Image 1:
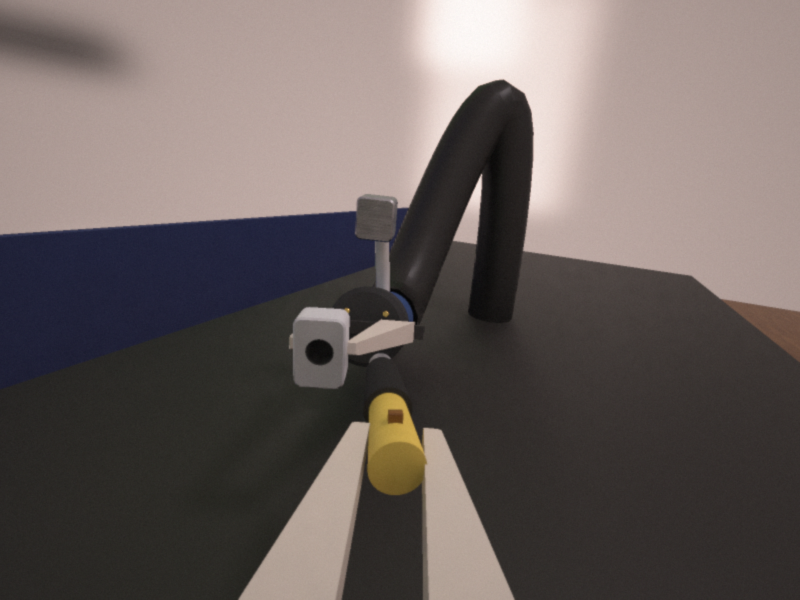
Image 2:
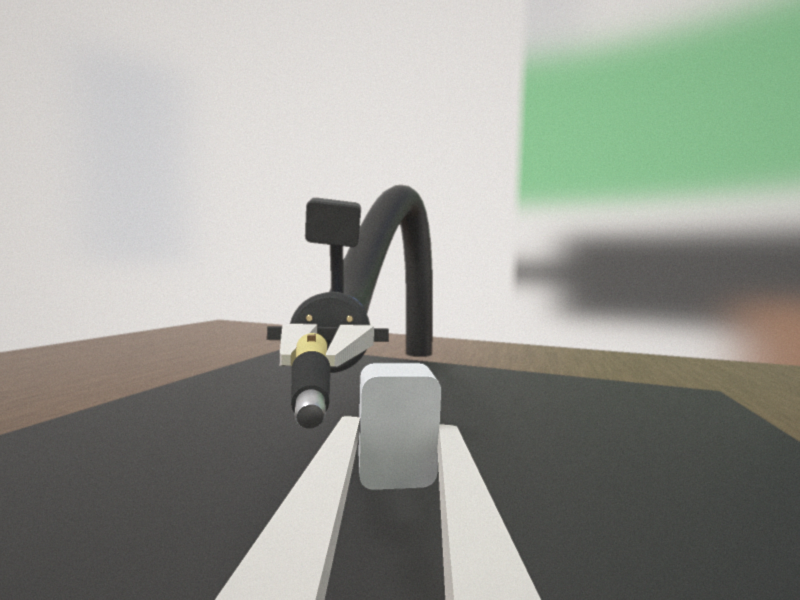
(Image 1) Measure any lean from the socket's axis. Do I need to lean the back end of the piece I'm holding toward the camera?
No.
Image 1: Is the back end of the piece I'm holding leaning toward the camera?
Yes.
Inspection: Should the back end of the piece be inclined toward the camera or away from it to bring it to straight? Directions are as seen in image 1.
The back end should be inclined 5.7° away from the camera.
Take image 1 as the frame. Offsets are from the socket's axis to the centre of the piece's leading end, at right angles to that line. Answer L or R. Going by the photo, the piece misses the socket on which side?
R
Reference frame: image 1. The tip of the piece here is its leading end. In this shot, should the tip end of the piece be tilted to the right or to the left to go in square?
It should be tilted to the right.
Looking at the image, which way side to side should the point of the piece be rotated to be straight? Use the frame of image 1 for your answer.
Right
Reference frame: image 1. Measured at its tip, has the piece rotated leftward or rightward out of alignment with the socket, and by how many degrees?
Leftward, 4.1°
